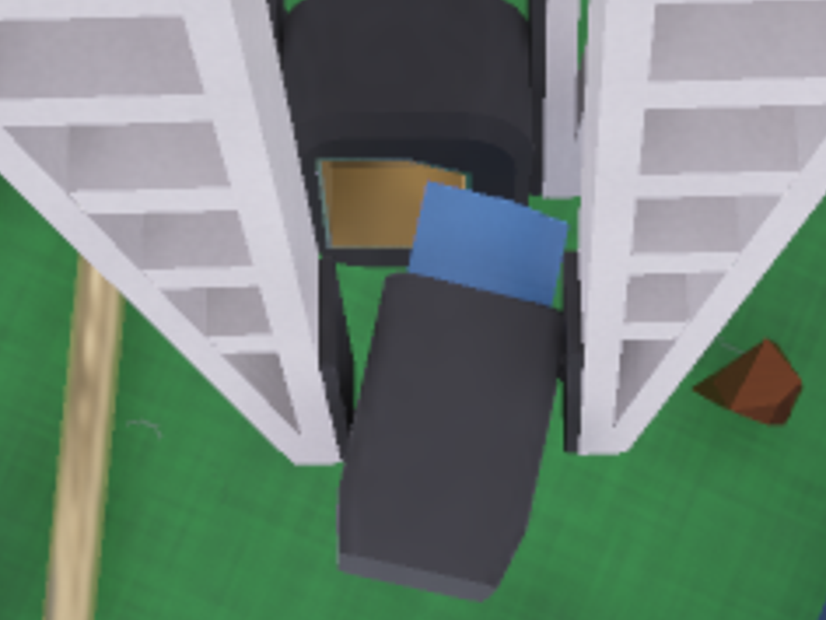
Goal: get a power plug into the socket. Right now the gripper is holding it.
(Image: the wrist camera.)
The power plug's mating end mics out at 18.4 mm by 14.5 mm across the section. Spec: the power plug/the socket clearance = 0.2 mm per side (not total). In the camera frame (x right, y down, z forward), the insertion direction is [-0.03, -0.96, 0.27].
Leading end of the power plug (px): (491, 223)
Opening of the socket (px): (395, 205)
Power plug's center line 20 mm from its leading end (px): (450, 413)
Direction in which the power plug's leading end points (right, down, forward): [0.20, -0.98, 0.08]
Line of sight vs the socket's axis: 62°
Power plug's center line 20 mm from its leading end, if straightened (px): (496, 406)
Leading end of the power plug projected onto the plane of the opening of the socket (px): (490, 159)
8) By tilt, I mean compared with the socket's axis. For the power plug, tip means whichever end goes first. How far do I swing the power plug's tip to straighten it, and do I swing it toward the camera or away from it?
11°, away from the camera
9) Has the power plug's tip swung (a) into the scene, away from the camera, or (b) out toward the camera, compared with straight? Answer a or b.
b
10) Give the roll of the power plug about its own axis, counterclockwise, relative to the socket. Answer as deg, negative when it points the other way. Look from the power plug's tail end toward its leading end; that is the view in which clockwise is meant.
-5
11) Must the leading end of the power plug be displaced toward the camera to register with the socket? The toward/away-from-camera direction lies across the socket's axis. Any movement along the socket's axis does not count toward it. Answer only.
No
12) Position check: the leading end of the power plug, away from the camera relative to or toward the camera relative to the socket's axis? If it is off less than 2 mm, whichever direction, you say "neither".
Toward
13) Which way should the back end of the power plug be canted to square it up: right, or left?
It should be canted right.
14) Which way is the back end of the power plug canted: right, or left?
It's canted left.
